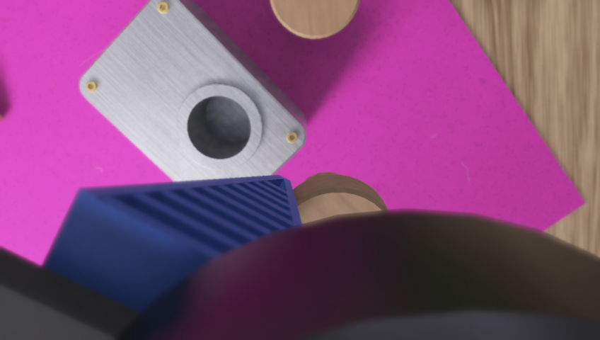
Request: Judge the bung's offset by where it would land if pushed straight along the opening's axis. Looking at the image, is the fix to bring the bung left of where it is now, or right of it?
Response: The fix is to bring it left.
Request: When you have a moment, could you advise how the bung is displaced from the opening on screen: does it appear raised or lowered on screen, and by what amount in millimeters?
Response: Lowered, 19 mm
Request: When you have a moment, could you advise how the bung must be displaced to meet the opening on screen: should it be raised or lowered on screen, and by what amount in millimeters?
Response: Raised, 19 mm
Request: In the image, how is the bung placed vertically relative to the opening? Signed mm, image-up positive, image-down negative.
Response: -19 mm
